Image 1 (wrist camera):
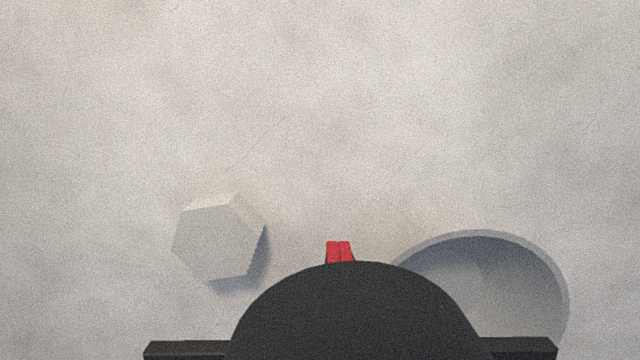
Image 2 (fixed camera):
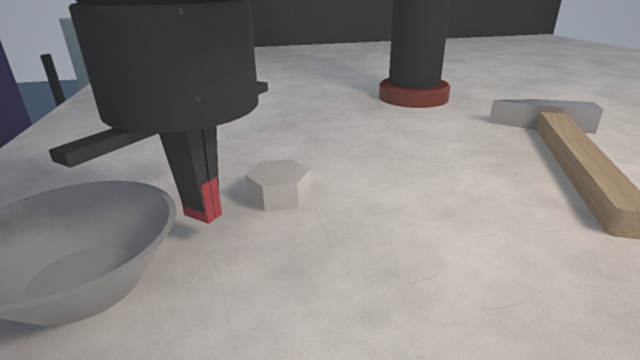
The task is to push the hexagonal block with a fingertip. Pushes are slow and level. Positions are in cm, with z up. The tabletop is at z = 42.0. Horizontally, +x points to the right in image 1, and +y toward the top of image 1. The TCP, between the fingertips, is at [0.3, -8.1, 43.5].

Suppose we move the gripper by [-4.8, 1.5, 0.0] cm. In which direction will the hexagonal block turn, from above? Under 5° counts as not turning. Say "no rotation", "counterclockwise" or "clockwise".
counterclockwise

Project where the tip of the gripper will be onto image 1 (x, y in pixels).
[245, 232]
